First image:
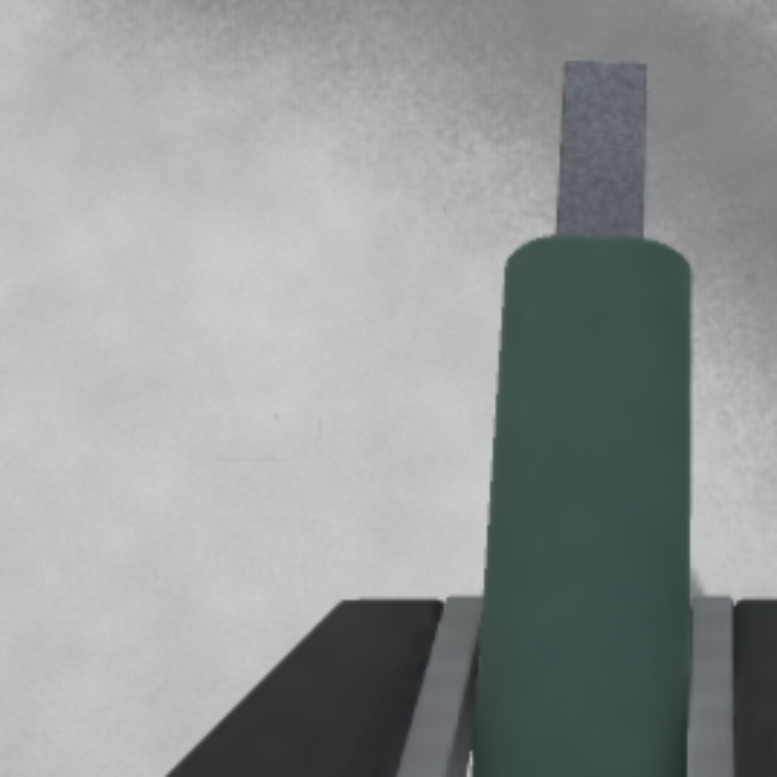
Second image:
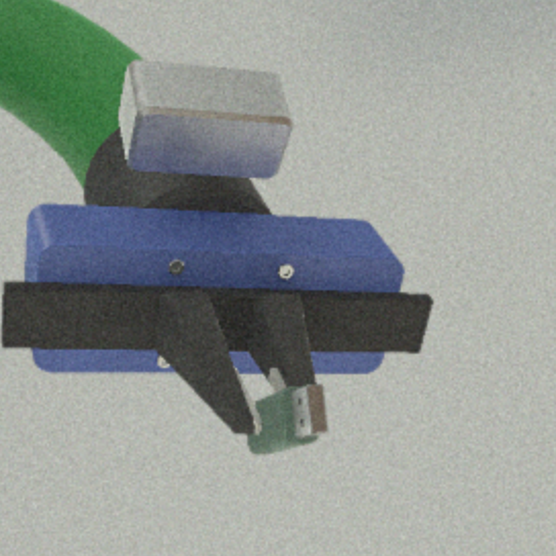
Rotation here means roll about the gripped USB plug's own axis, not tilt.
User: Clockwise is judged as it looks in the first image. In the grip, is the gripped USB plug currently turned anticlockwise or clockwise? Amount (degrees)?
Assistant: clockwise, 4°
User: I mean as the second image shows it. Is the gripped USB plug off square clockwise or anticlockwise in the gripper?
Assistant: anticlockwise
